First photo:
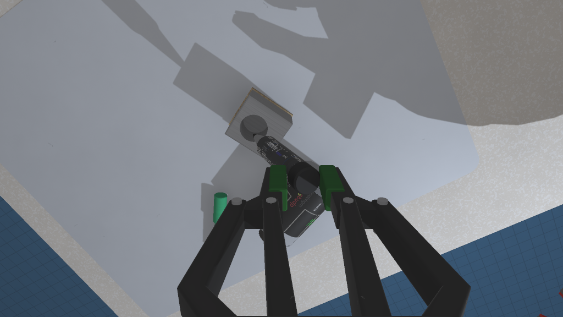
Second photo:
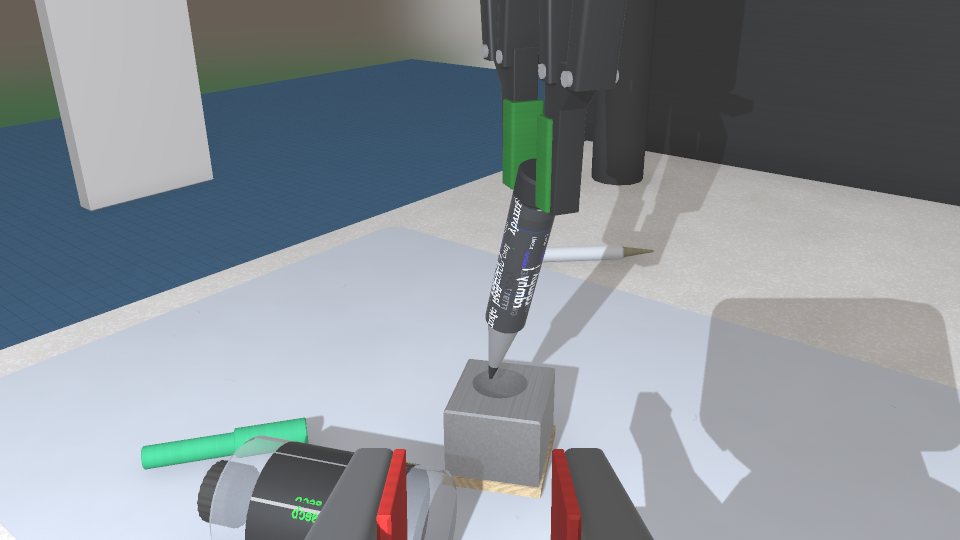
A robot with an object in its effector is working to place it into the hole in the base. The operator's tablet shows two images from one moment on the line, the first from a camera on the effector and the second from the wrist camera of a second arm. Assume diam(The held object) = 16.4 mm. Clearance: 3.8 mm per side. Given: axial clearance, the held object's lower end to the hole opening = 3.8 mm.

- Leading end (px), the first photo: (253, 134)
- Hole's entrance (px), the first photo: (253, 128)
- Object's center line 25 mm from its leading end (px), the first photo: (262, 142)
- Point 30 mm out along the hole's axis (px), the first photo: (250, 139)
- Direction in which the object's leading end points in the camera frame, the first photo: [-0.35, -0.31, 0.89]
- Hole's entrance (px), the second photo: (500, 383)
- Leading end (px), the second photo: (490, 377)
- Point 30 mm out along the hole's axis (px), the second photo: (500, 321)
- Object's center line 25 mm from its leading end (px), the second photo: (500, 338)
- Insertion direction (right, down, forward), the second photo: [0.01, 0.92, 0.39]
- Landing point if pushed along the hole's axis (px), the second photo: (490, 385)
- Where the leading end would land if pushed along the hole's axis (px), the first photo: (254, 133)

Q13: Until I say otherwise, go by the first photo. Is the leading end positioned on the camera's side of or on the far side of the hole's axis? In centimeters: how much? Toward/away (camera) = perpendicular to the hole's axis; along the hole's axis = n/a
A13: Far side, 0.4 cm

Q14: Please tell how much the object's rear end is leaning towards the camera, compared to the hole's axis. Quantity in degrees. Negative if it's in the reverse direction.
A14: 7.9

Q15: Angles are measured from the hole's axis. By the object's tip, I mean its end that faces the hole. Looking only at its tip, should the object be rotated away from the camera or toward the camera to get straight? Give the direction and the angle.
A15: Toward the camera, 7.9°
